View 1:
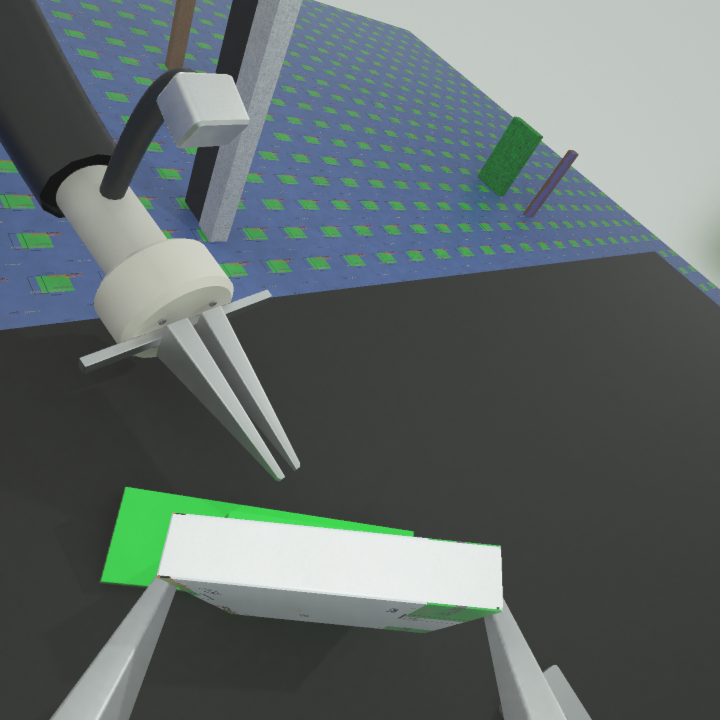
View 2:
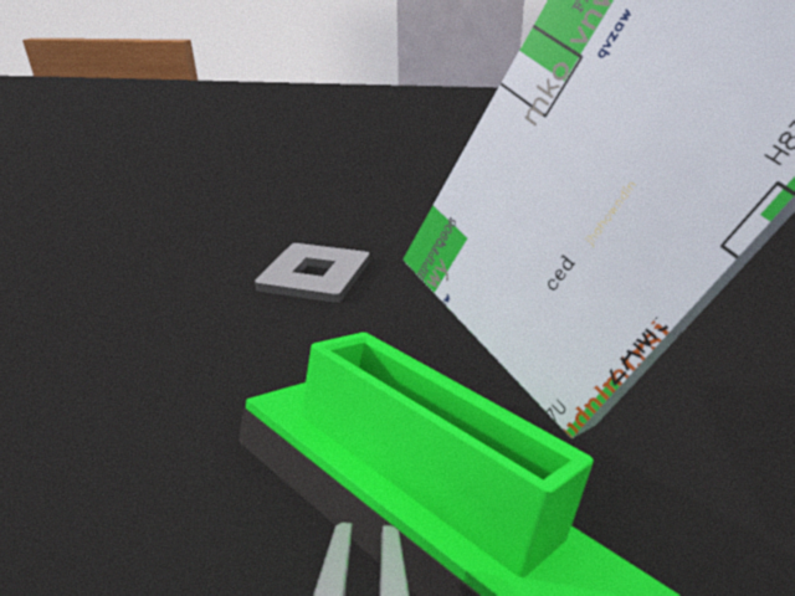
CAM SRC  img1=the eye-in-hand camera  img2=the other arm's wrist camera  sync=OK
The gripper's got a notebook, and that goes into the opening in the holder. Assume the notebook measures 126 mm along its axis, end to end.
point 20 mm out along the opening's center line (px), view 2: (451, 340)
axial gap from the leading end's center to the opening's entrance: 16.7 mm
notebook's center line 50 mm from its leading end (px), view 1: (330, 592)
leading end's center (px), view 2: (491, 337)

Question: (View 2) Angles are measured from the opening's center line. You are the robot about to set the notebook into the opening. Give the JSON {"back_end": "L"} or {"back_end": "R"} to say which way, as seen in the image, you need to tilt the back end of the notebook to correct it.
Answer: {"back_end": "L"}

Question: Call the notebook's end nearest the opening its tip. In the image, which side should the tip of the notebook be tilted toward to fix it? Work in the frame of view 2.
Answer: Right

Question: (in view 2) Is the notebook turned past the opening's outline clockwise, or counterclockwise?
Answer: clockwise
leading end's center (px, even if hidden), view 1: (329, 604)
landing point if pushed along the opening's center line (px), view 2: (481, 379)

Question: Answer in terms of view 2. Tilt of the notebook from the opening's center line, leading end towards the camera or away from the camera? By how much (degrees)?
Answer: away, 11.0°

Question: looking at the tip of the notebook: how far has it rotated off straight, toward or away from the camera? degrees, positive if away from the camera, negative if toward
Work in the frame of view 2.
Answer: +11.0°
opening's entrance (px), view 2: (438, 395)
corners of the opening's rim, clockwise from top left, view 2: (328, 347), (364, 338), (573, 455), (543, 476)

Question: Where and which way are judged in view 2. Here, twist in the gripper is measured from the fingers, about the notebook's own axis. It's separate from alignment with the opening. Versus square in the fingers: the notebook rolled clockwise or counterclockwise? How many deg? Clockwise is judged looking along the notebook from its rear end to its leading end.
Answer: clockwise, 1.8°
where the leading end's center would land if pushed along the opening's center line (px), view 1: (317, 606)
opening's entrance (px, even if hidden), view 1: (322, 553)

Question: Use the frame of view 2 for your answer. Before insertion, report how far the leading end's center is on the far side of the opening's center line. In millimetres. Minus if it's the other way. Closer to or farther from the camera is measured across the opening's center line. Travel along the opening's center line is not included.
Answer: 21.2

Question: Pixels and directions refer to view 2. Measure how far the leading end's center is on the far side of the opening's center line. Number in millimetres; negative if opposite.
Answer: 21.2
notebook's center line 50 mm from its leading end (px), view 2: (574, 221)

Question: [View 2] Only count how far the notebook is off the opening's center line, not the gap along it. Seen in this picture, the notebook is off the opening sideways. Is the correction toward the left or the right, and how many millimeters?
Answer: Toward the left, 12.7 mm

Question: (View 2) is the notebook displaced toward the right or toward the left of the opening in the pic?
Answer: toward the right
